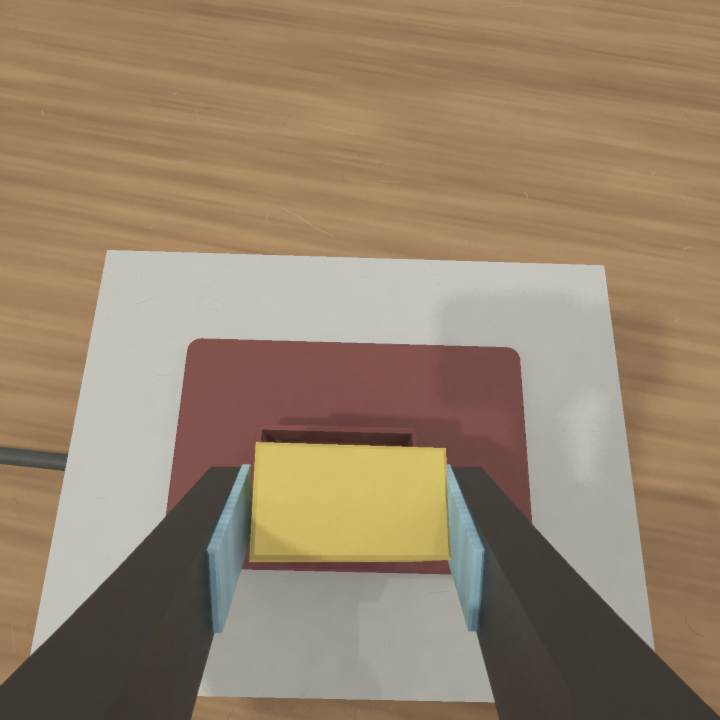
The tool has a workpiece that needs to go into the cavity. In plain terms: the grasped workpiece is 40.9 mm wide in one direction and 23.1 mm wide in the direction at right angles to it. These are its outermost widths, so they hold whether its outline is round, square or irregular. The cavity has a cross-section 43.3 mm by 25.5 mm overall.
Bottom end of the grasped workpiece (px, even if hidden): [332, 514]
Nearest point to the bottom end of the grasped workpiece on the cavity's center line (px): [334, 469]
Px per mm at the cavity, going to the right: 3.6

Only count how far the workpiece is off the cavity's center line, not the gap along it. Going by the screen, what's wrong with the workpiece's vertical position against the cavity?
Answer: It's low

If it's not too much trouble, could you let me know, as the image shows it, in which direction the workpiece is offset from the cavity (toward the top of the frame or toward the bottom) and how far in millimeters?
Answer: Toward the bottom of the frame, 11 mm

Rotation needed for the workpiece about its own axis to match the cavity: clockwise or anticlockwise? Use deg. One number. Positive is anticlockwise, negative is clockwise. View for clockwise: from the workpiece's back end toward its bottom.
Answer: -2

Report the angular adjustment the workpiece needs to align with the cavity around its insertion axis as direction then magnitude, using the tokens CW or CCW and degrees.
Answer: CW 2
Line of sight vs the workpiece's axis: 9°
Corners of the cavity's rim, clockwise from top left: [261, 429], [412, 433], [412, 525], [254, 521]
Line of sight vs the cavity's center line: 9°

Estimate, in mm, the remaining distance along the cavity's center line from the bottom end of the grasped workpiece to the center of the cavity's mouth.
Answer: Hard to tell from nearly end-on: roughly 8 to 26 mm. A look from the side would help.
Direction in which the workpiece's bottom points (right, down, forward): [-0.17, 0.33, 0.93]
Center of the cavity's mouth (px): [335, 476]
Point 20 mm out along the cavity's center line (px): [334, 463]
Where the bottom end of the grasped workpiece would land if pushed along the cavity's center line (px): [333, 518]
